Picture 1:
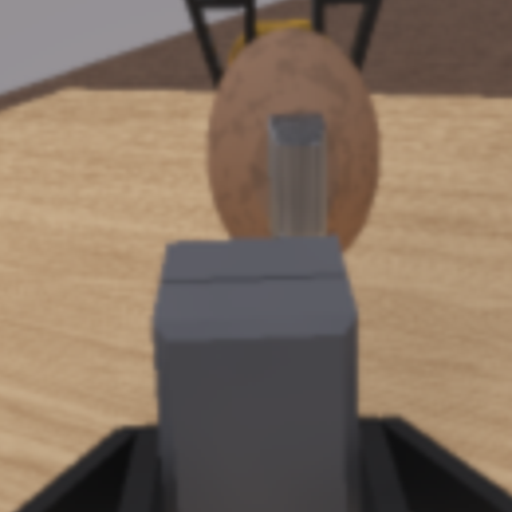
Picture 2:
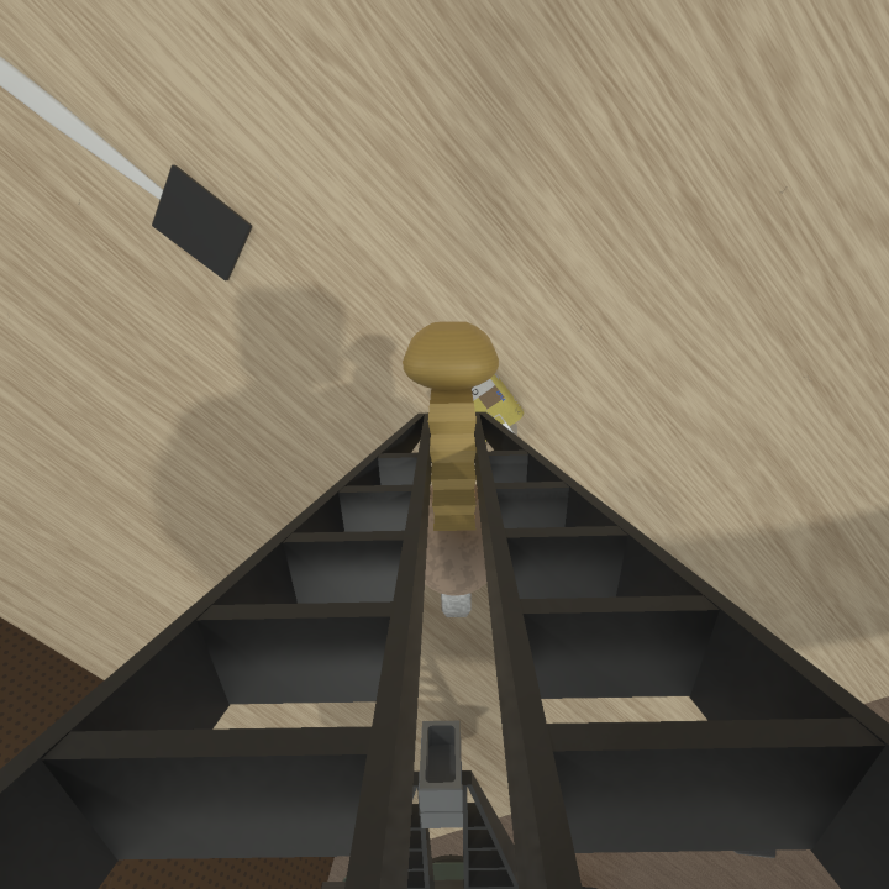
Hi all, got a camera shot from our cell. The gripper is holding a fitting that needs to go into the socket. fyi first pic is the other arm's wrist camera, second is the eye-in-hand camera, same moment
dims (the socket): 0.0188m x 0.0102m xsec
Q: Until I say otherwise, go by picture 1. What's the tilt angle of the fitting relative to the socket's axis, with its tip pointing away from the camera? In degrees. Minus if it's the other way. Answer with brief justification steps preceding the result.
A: Tip at [299, 190]
50 mm back along its center line: [287, 124]
If it were straight, that would be at [287, 127]
The difference has a component of 3.2 px toward the camera
At about 6.06 px/mm, that's 3.2 / 6.06 = 0.5 mm
Its rear end leans asin(0.5 / 50) = 1° that way, so its tip points away from the camera
Answer: 1
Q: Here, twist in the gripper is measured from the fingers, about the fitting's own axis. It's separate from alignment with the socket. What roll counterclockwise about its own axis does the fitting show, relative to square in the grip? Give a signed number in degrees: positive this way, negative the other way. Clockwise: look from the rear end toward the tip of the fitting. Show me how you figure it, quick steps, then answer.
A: Across its tip, its midline runs from [278, 191] to [320, 189]
Square in the fingers, that would run from [278, 191] to [320, 189]
So it's rolled about 0°
Answer: 0
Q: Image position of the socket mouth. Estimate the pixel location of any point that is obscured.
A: [256, 366]
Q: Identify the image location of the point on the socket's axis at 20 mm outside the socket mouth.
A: [254, 301]
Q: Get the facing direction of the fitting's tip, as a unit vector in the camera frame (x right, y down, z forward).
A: [0.01, 0.41, -0.91]
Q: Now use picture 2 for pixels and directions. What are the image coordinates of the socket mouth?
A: [440, 752]
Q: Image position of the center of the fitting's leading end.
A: [456, 600]
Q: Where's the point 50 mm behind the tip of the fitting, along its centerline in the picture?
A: [452, 440]
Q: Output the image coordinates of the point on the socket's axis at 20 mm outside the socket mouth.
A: [438, 715]
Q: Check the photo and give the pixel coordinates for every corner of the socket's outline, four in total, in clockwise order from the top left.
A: [427, 725], [454, 725], [455, 782], [425, 782]
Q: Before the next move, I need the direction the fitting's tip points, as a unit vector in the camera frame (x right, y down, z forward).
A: [0.02, 0.91, 0.42]
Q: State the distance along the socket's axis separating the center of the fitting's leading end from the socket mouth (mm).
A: 69.9 mm
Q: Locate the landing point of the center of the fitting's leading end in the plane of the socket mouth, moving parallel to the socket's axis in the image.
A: [459, 753]
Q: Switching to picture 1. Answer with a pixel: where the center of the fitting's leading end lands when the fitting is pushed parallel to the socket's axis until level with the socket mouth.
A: [332, 360]
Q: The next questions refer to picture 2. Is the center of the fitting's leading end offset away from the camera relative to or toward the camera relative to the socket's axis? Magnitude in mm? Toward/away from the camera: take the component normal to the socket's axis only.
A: toward, 0.6 mm
